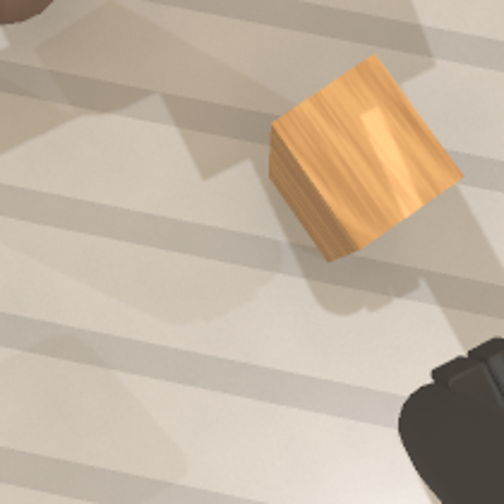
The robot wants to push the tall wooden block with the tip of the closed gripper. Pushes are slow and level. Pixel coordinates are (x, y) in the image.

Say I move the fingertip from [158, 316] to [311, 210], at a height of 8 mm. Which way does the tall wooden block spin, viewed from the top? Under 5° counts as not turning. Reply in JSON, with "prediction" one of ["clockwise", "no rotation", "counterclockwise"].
{"prediction": "no rotation"}
